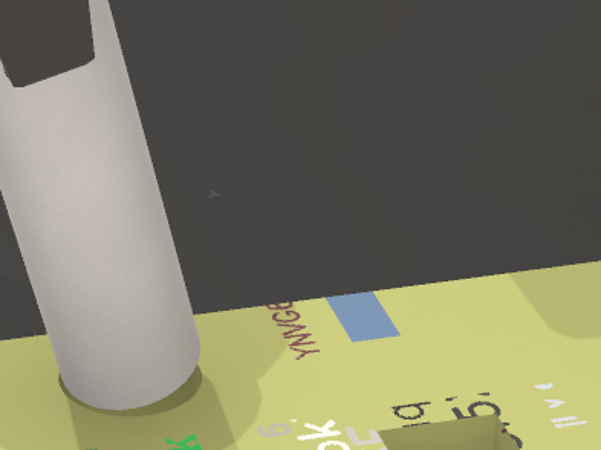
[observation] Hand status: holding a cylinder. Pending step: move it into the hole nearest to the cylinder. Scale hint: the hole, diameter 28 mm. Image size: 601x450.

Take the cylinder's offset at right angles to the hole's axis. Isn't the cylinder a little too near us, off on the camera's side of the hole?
Yes
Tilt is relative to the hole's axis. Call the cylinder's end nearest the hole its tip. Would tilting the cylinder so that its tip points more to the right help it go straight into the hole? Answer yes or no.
no
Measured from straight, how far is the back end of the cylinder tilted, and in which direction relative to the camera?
13°, toward the camera
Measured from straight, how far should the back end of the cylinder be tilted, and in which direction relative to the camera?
13°, away from the camera
